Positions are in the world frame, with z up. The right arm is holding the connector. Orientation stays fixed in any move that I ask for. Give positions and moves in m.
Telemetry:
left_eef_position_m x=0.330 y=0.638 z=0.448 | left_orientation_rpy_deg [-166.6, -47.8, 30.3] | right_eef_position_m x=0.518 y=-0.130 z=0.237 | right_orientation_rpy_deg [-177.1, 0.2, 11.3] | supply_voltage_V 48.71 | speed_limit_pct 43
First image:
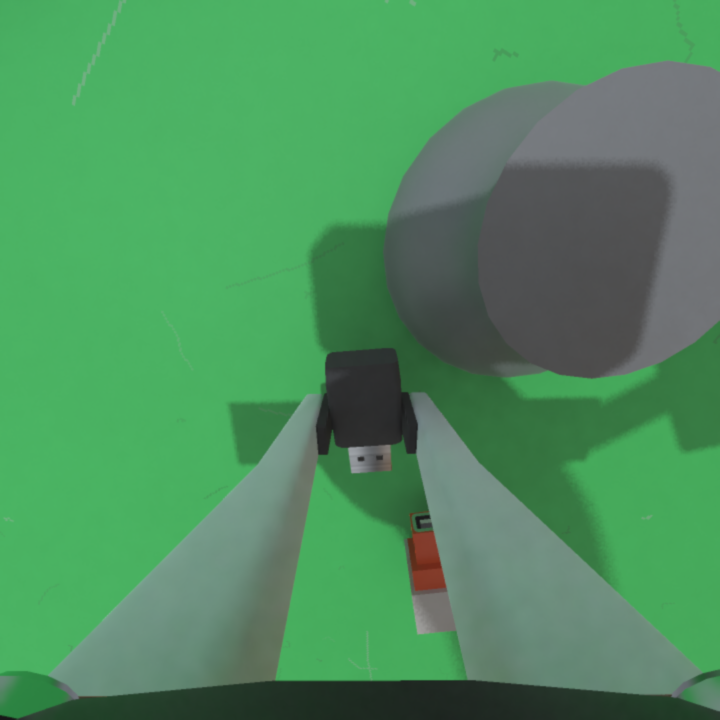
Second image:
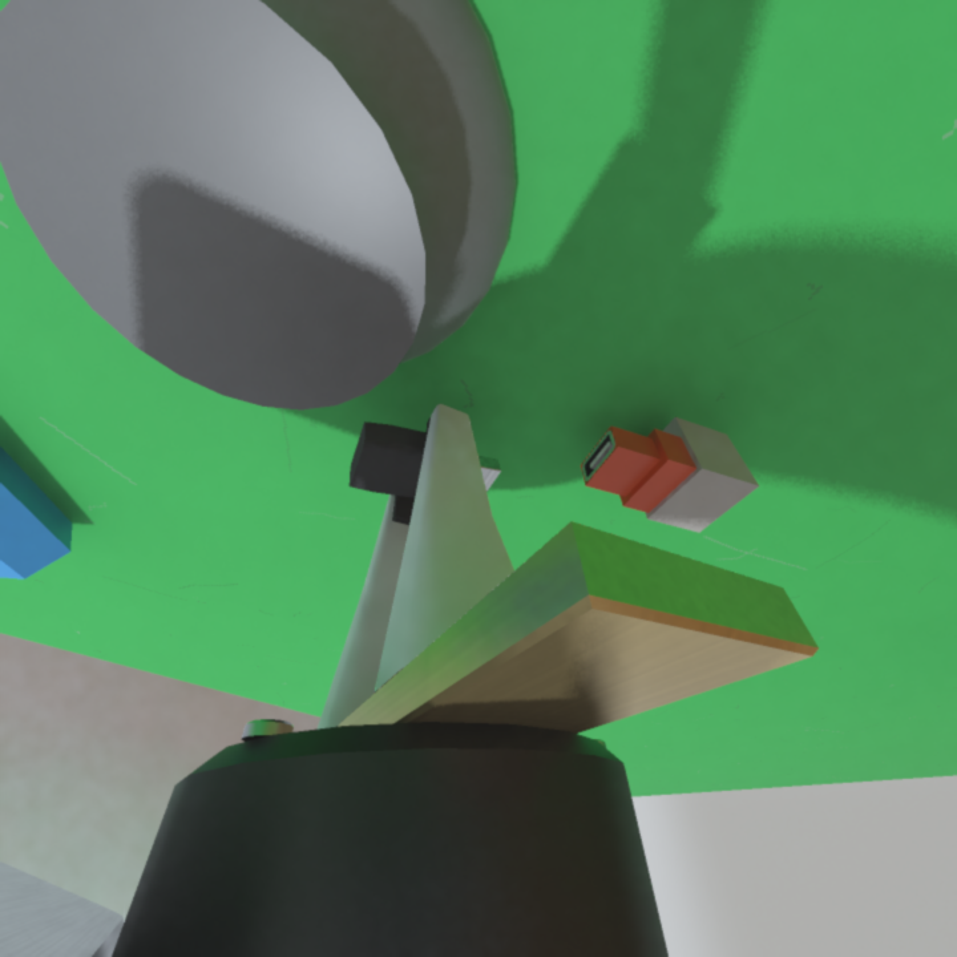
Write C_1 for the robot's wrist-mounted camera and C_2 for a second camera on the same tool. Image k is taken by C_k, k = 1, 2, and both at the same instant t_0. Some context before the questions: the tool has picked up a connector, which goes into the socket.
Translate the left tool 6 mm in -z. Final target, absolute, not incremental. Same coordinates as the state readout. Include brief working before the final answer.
Now at x=0.330 y=0.638 z=0.448
Move by x=0.000 y=0.000 z=-0.006
x: 0.330 + 0.000 = 0.330
y: 0.638 + 0.000 = 0.638
z: 0.448 - 0.006 = 0.442
Final answer: x=0.330 y=0.638 z=0.442
